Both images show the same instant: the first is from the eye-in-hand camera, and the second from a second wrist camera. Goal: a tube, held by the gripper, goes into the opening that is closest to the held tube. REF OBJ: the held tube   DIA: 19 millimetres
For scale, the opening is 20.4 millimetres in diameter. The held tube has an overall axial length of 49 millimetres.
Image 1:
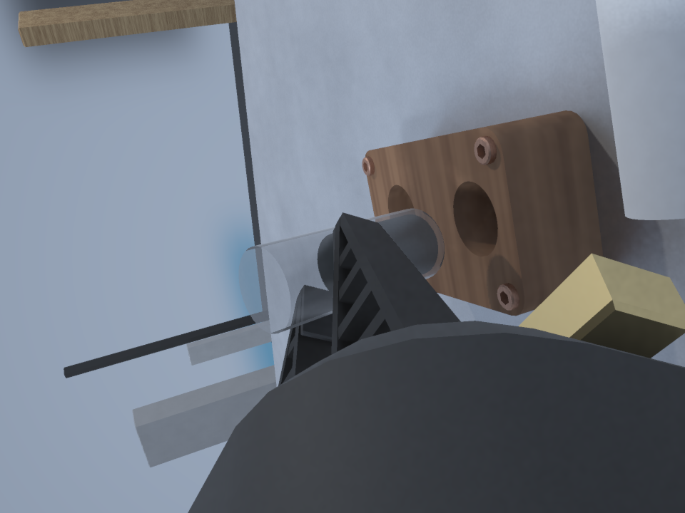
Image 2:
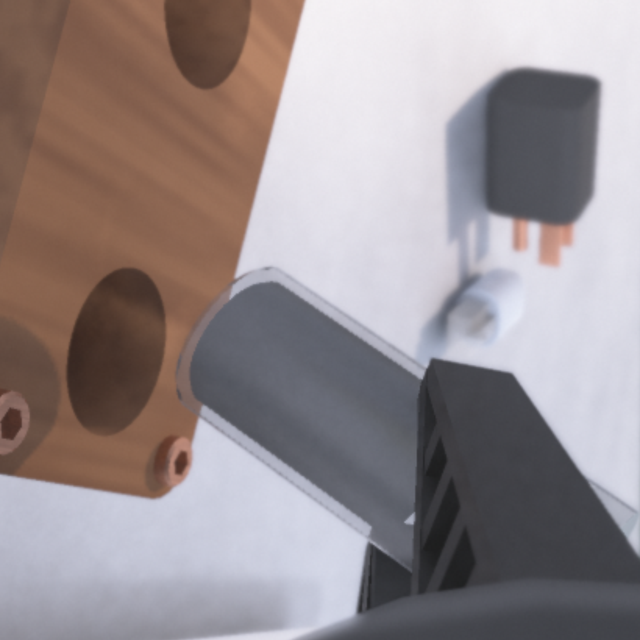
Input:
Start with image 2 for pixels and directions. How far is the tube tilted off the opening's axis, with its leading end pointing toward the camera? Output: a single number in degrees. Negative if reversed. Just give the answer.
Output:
+1
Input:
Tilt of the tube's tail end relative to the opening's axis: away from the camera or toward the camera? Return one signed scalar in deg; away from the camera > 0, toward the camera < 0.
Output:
+1
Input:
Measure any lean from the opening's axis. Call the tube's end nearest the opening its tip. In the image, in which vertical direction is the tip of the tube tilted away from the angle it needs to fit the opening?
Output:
Up
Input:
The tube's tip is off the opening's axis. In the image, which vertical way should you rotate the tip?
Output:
Down
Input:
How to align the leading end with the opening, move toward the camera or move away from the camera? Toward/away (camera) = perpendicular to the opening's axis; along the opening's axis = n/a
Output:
away
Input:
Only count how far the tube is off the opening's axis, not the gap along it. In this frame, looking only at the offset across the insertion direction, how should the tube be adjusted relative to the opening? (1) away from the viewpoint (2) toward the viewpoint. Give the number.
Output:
1
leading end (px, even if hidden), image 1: (418, 243)
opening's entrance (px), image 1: (474, 219)
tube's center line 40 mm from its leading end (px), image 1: (298, 279)
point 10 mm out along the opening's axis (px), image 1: (441, 228)
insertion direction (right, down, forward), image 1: [0.92, -0.24, 0.31]
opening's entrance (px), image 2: (119, 352)
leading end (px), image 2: (228, 334)
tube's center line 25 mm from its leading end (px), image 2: (402, 457)
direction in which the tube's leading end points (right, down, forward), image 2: [-0.80, -0.55, 0.24]
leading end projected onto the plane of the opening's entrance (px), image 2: (114, 310)
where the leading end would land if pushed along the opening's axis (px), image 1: (467, 230)
